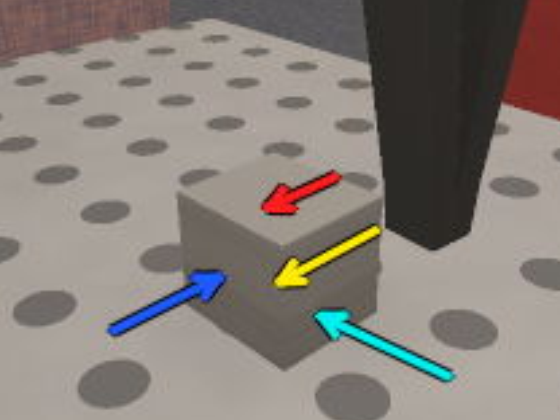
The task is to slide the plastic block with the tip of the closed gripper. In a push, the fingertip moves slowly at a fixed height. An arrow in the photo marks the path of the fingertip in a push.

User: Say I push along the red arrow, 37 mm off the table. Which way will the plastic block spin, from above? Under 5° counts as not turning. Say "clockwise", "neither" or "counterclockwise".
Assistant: counterclockwise

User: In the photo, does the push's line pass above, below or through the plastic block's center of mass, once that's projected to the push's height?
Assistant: Above it

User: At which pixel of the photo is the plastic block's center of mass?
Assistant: (278, 253)

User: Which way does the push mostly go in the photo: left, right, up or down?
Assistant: left

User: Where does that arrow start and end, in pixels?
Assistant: From (335, 177) to (268, 207)
